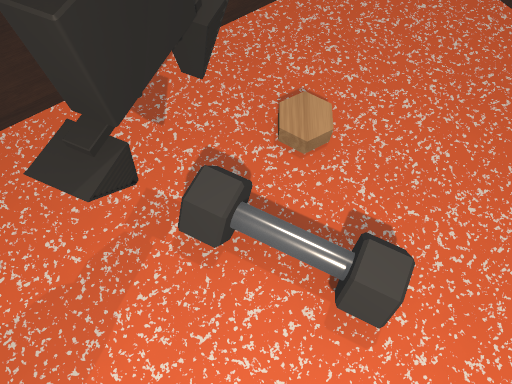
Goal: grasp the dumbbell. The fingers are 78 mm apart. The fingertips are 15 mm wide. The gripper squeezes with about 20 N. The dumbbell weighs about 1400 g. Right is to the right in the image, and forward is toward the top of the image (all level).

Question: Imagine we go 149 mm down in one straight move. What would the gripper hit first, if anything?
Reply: The dumbbell
